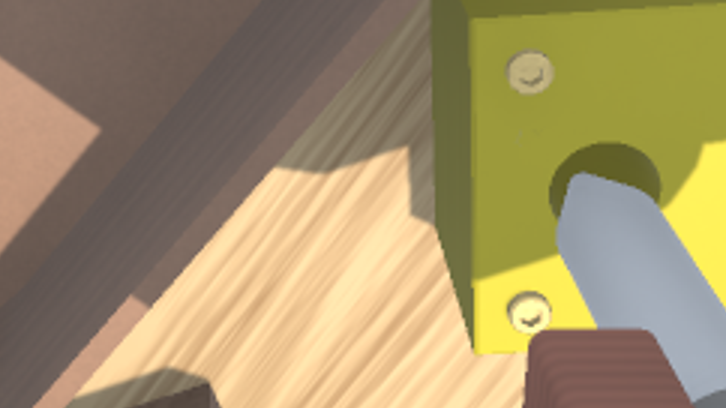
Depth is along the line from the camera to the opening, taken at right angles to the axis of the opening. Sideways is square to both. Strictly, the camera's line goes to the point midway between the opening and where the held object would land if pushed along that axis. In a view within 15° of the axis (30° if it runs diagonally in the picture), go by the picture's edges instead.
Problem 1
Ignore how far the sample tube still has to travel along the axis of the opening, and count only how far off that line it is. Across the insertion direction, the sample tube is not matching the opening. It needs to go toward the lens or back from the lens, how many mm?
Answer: Back from the lens, 6.5 mm.
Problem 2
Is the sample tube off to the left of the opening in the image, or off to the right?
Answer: It's off to the left.
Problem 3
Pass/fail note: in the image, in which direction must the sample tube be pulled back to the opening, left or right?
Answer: Right
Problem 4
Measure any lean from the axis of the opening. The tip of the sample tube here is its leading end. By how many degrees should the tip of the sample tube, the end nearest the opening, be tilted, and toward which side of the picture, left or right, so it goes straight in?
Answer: 2° to the right
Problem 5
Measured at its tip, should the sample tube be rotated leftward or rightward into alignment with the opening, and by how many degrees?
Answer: Rightward, 2°
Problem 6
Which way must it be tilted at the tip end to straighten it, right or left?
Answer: right
